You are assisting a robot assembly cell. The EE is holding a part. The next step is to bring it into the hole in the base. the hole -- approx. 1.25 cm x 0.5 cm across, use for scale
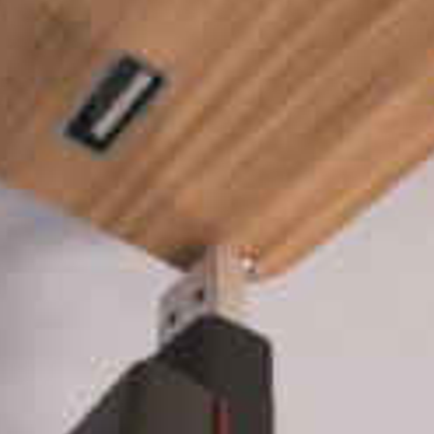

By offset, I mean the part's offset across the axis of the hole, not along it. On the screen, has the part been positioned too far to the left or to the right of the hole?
It has been positioned too far to the right.

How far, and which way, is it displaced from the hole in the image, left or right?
11.0 mm right

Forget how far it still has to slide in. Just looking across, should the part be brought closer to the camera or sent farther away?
closer
